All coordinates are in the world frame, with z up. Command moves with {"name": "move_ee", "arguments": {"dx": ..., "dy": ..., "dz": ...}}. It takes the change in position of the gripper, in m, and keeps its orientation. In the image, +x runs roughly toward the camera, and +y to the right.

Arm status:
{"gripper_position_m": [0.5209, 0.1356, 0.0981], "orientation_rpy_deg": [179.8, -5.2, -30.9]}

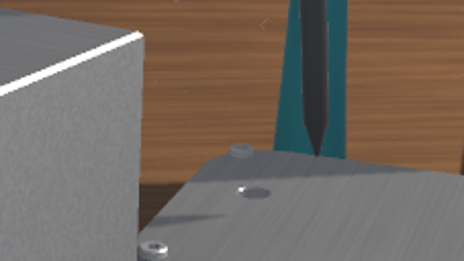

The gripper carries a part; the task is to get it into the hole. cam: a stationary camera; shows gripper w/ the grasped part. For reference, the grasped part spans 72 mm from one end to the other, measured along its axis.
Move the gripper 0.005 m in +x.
{"name": "move_ee", "arguments": {"dx": 0.0050, "dy": 0.0000, "dz": 0.0000}}

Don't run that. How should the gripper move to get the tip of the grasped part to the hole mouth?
{"name": "move_ee", "arguments": {"dx": -0.0067, "dy": -0.0117, "dz": -0.0106}}
